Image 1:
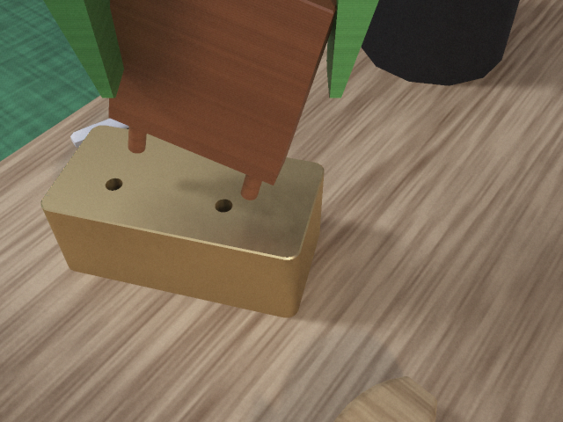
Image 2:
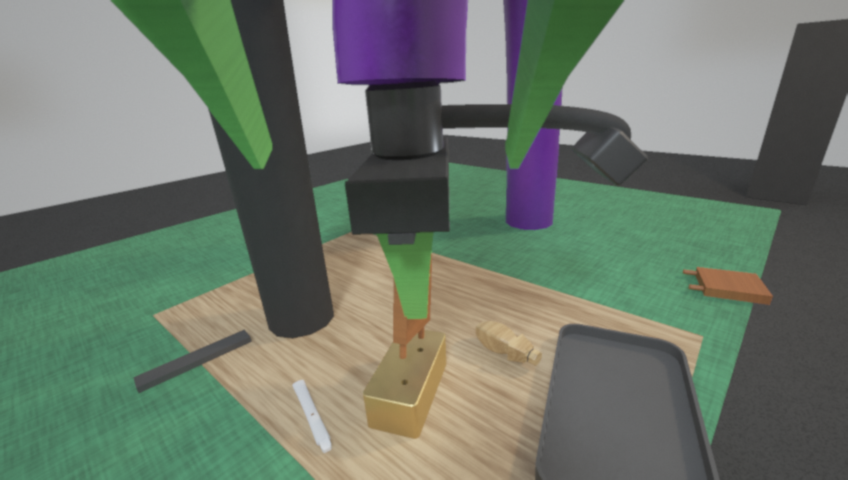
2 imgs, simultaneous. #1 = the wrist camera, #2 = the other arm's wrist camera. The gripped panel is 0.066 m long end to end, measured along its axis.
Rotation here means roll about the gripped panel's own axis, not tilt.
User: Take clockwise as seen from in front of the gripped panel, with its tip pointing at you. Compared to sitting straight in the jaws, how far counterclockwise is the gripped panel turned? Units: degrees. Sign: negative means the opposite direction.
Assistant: 18
